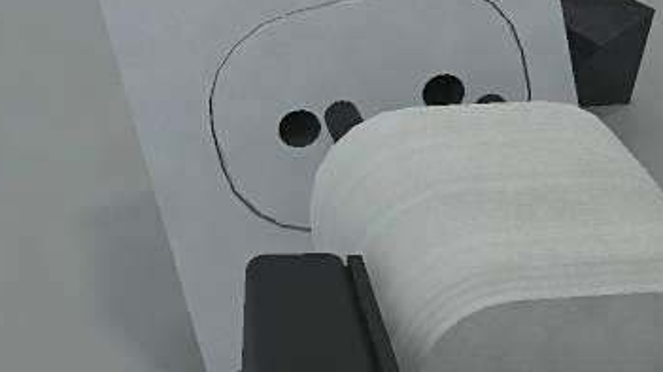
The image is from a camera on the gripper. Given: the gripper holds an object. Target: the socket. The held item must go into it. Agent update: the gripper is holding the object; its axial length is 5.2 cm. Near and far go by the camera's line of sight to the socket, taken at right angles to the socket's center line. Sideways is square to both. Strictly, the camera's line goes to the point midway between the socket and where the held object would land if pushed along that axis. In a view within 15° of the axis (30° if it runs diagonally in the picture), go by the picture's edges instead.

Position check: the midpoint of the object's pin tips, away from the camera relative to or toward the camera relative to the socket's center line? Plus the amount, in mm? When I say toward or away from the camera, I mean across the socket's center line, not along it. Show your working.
Tip at x=414, y=110, socket at x=371, y=111
Gap along the axis ≈ 5.1 mm
Pushed straight in, it lands at x=405, y=90
Its miss has a component of 5.9 px toward the camera
Scale that way ≈ 6.83 px/mm
Offset = 5.9 / 6.83 = 0.9 mm
=> toward, 0.9 mm
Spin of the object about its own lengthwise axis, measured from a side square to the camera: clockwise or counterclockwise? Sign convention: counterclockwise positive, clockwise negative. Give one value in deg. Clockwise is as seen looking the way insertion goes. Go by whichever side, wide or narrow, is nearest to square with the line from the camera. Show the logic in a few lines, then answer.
Across its tip, its midline runs from x=323, y=115 to x=504, y=106
Square to the camera, that would run from x=335, y=158 to x=495, y=63
So it's rolled about 32° clockwise
=> -32
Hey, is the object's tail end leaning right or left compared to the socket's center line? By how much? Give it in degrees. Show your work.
Tip at x=414, y=110
30 mm back along its center line: x=499, y=248
If it were straight, that would be at x=480, y=253
The difference has a component of 19.6 px right
At about 9.58 px/mm, that's 19.6 / 9.58 = 2.0 mm
Its tail end leans asin(2.0 / 30) = 4° that way, so its tip points left
=> right, 4 degrees
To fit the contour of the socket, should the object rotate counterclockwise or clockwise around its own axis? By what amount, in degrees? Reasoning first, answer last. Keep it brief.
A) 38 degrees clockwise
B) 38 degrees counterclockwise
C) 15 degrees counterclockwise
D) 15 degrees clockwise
Across its tip, its midline runs from x=323, y=115 to x=504, y=106
Matched to the socket, that would run from x=325, y=136 to x=503, y=85
So it's rolled about 15° clockwise
=> C
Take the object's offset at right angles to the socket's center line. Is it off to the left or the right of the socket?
right
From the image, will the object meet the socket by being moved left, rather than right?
Yes
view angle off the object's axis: 33 degrees
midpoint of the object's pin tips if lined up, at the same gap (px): x=379, y=131
